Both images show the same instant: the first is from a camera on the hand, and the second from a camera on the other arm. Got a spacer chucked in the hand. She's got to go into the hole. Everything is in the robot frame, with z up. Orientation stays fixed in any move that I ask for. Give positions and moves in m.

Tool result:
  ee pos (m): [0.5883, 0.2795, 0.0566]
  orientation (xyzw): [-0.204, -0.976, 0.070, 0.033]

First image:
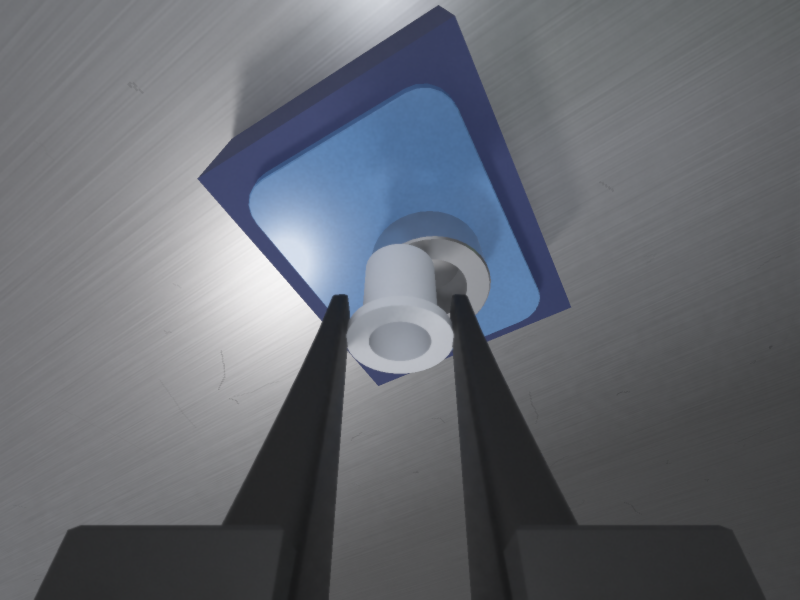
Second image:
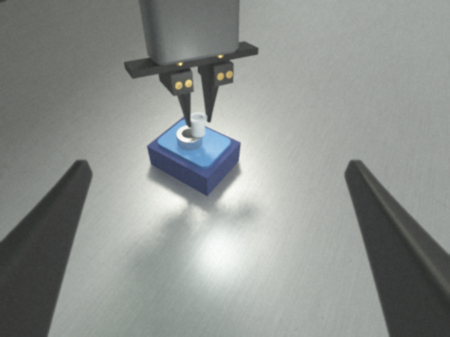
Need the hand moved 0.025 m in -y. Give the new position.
[0.5883, 0.2545, 0.0566]
